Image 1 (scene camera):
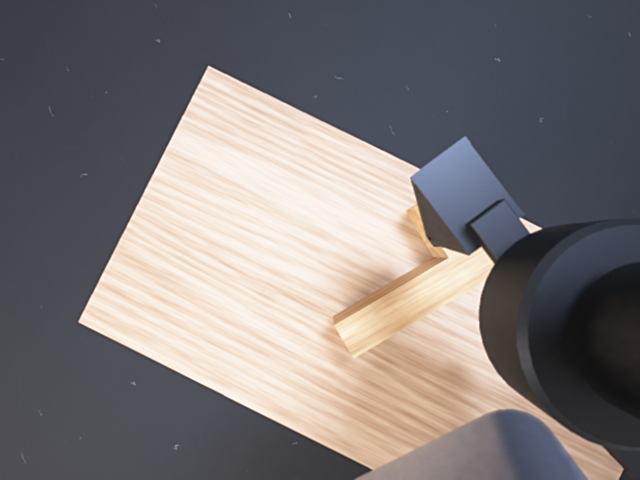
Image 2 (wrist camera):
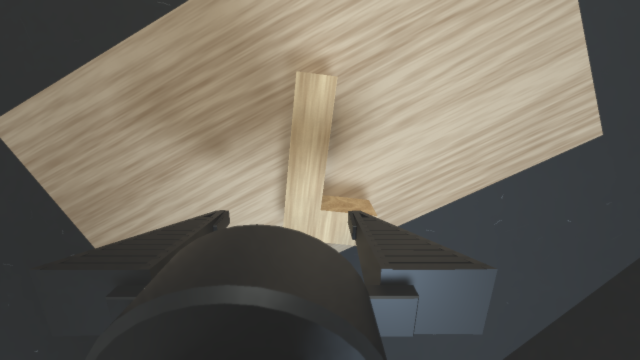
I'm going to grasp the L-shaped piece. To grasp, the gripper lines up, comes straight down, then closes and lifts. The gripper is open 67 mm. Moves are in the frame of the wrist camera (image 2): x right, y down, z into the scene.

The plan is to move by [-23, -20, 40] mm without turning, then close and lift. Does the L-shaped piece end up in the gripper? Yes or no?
No
